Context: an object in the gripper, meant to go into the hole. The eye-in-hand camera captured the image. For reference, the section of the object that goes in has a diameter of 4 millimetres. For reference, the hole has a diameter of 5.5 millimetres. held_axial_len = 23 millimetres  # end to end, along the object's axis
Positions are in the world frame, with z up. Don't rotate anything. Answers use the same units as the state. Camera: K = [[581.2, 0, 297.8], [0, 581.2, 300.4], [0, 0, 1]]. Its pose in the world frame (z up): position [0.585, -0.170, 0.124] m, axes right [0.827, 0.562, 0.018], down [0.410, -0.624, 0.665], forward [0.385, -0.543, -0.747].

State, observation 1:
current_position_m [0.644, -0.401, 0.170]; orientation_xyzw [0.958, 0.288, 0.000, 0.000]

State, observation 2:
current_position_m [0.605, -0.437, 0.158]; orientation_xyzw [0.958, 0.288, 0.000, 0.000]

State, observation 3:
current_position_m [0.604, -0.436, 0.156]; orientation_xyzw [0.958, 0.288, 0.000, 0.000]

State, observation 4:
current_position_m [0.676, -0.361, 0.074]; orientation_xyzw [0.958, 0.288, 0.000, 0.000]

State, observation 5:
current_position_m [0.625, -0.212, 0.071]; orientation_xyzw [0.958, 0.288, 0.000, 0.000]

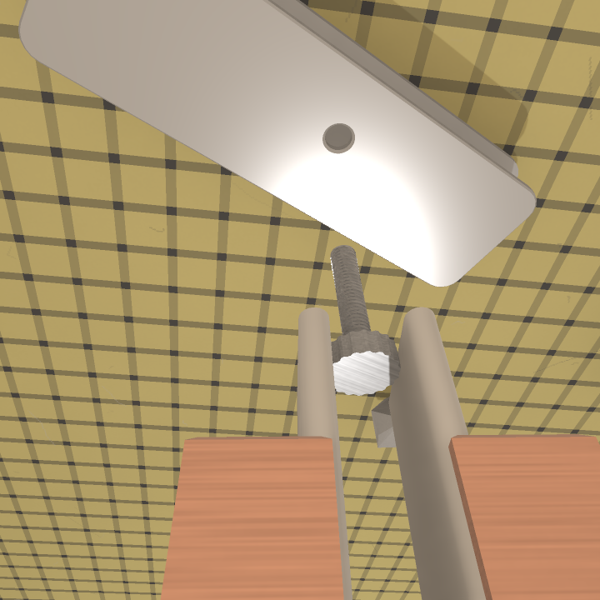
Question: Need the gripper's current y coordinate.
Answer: -0.212
